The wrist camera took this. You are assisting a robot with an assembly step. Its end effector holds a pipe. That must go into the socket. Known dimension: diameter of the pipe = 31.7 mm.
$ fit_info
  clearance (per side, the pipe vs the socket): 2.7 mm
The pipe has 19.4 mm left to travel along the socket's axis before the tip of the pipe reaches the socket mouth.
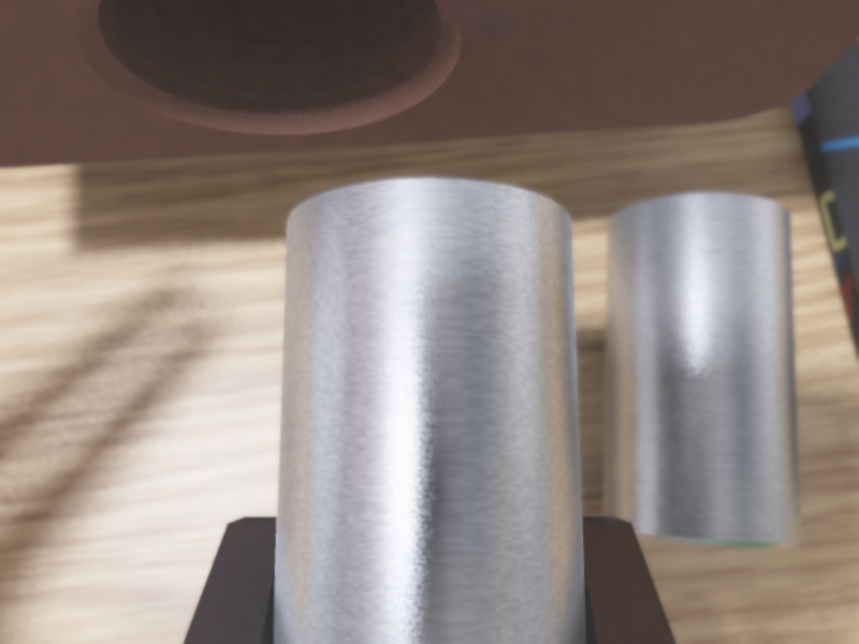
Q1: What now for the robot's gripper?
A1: Tilt the pipe's tail end 4° to the right, pivoting on its tip. Move the pipe 15.9 mm to the left and 4.1 mm toward the viewer. Then guide it straight in.
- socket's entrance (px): (277, 57)
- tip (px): (429, 229)
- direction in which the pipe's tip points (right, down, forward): [0.00, -0.98, 0.19]
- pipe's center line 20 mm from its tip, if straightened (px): (442, 406)
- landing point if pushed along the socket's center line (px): (418, 71)
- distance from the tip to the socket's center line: 16.4 mm
